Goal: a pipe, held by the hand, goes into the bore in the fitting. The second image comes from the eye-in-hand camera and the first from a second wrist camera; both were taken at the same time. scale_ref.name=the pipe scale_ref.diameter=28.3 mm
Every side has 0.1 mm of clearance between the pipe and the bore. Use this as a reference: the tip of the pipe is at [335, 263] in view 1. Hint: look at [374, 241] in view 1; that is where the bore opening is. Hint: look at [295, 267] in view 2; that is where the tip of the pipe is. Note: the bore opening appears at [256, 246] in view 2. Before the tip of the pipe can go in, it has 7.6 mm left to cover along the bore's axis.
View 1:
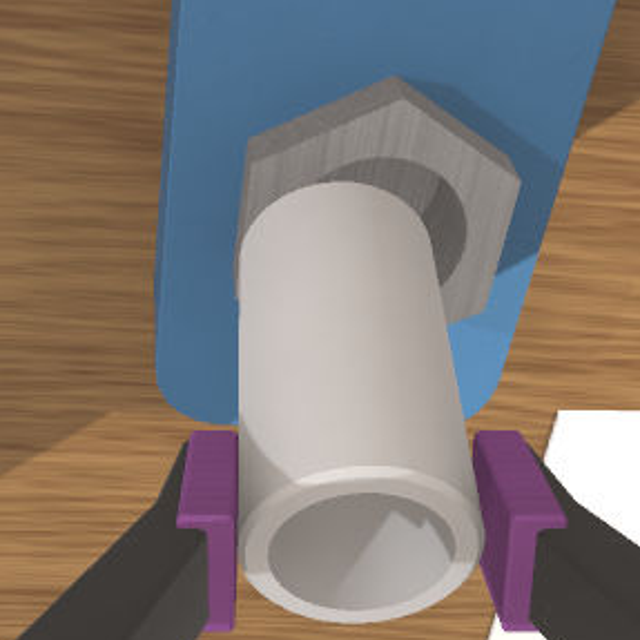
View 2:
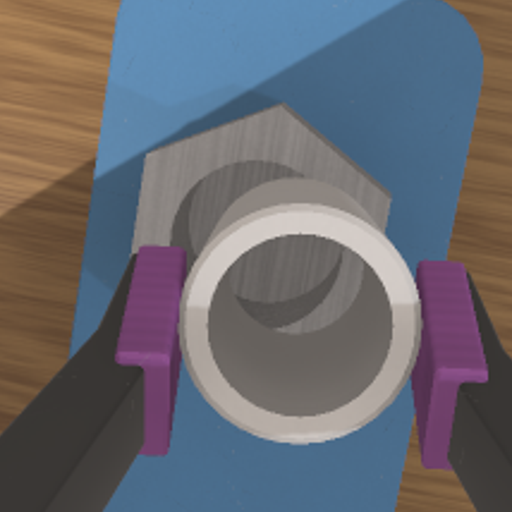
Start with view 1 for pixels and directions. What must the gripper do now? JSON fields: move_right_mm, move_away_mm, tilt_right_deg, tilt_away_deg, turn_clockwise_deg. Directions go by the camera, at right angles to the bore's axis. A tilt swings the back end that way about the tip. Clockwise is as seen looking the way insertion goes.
{"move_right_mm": 6.5, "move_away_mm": 3.2, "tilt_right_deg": 5, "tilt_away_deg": -3, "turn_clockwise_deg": 0}
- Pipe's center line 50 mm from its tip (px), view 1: [358, 526]
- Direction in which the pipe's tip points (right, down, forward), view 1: [-0.01, -0.71, 0.71]
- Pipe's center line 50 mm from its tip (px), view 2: [299, 320]
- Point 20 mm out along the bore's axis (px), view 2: [243, 271]
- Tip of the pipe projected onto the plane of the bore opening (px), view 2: [298, 257]
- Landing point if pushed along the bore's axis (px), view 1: [329, 236]
